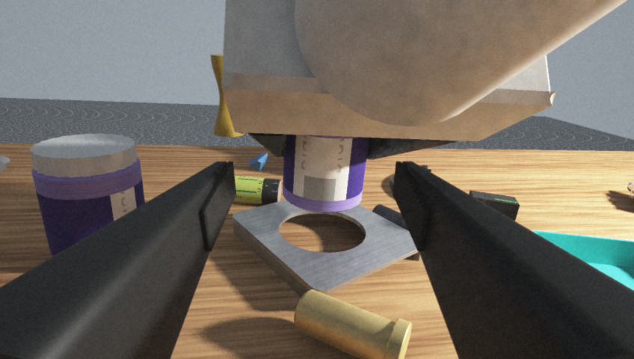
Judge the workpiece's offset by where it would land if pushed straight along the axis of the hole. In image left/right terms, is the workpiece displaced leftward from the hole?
Yes

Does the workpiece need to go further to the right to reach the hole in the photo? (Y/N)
Y

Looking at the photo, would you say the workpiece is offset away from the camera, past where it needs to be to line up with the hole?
Yes

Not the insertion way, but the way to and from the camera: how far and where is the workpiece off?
8.6 mm too far from the camera

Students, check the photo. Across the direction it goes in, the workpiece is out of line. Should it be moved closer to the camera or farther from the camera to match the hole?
Closer
